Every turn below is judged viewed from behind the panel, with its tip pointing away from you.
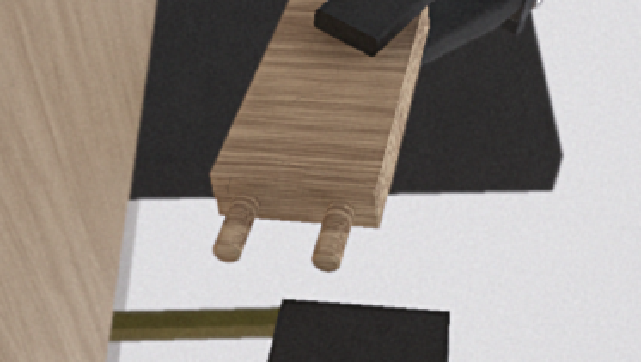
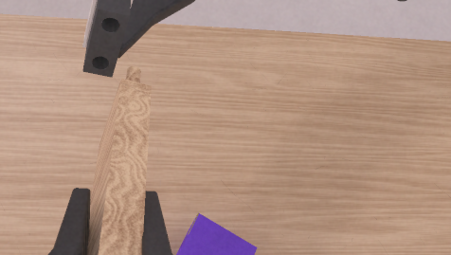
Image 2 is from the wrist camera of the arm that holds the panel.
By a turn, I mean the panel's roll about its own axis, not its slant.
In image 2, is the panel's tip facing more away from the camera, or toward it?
away

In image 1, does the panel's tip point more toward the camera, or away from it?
toward

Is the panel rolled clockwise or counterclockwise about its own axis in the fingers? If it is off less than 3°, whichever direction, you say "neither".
clockwise

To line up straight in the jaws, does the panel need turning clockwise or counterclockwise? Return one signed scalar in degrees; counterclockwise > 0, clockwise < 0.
12.8
